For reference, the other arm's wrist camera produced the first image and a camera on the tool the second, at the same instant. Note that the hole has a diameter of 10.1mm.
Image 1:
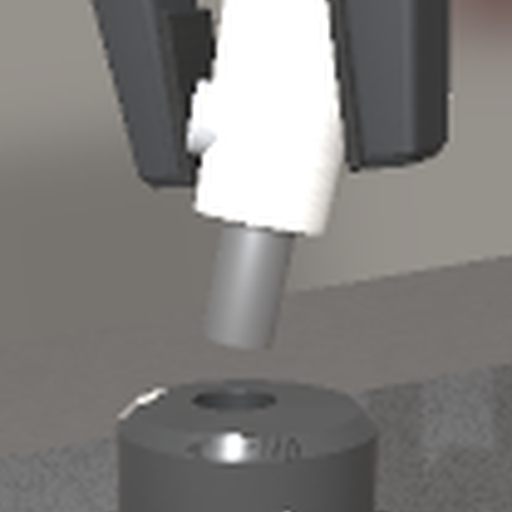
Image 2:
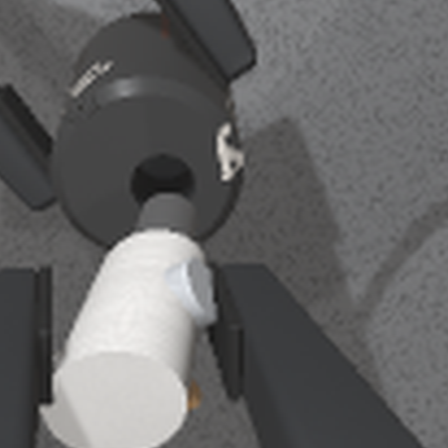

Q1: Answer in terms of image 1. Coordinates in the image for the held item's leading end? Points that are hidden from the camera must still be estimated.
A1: (237, 341)
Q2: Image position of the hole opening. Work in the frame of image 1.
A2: (234, 399)
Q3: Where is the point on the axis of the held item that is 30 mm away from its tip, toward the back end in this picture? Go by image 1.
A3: (284, 98)
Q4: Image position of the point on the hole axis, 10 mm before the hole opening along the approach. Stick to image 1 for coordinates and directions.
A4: (234, 319)
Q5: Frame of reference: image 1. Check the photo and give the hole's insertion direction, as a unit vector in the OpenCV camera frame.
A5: [0.02, 0.98, 0.18]
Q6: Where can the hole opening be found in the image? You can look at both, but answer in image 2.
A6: (163, 185)
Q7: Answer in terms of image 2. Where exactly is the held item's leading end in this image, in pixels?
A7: (170, 216)
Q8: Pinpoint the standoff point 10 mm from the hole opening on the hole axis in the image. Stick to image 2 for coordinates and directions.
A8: (162, 211)
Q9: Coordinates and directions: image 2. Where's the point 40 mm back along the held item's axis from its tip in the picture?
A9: (118, 386)
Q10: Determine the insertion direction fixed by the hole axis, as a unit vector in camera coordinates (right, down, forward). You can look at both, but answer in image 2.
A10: [0.07, -0.29, 0.96]
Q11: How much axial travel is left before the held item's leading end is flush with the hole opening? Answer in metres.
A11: 0.0067 m
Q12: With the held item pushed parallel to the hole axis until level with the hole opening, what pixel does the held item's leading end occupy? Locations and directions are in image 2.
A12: (170, 199)
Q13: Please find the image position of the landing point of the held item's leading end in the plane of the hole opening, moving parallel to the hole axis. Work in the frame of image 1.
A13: (237, 394)
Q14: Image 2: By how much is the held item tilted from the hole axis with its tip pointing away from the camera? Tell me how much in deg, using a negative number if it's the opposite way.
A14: -7
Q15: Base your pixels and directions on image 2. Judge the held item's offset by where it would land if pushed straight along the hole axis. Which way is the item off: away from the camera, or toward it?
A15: away
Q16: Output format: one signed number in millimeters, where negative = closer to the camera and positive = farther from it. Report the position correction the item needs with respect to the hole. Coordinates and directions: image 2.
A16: -2.4
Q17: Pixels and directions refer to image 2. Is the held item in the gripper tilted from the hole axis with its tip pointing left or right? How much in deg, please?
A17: Right, 9 degrees
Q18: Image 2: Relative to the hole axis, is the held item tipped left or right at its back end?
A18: Left
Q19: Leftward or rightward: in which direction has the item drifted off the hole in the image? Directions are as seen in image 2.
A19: Rightward
